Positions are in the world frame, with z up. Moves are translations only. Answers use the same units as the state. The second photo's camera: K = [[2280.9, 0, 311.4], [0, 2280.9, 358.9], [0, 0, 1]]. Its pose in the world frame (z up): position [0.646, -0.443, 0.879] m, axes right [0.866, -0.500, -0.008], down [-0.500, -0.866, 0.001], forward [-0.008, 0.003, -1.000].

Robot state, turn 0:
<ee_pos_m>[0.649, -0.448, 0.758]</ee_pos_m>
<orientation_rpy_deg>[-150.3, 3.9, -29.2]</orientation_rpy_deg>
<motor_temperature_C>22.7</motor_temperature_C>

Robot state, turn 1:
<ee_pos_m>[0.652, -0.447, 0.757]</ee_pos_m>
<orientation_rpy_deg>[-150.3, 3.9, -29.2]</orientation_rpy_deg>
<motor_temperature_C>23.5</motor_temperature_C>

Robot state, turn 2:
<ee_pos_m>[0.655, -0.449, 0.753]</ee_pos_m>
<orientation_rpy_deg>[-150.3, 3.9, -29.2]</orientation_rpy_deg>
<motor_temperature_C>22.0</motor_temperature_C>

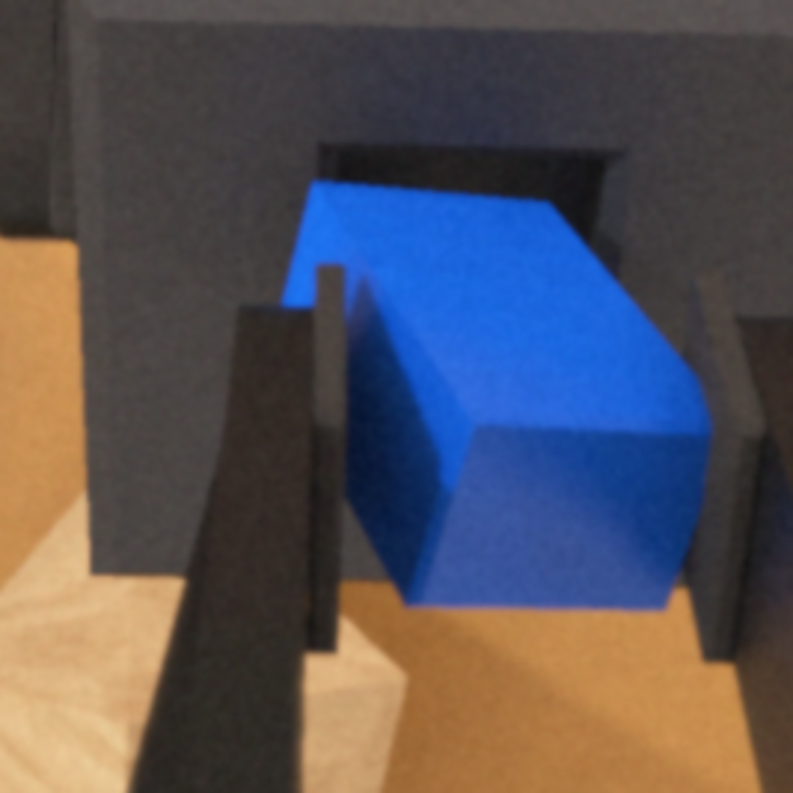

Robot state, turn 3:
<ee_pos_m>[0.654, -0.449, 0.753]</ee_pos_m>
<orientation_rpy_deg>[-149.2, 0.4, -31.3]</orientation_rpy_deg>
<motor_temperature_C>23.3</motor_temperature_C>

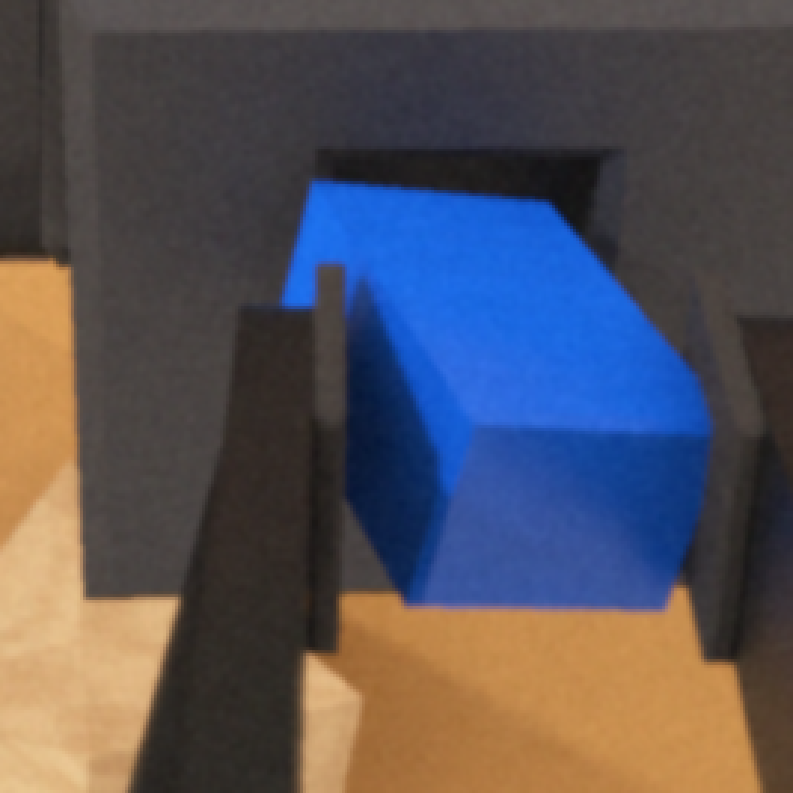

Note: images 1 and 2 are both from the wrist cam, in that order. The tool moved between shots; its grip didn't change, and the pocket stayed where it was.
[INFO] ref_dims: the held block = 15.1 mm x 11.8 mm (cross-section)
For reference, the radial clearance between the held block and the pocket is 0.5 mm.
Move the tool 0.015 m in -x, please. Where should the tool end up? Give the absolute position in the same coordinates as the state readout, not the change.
[0.639, -0.449, 0.753]
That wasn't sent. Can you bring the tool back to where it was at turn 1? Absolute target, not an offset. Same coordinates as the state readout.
[0.652, -0.447, 0.757]
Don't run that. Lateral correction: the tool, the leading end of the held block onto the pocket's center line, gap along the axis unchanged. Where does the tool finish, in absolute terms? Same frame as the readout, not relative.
[0.657, -0.451, 0.753]
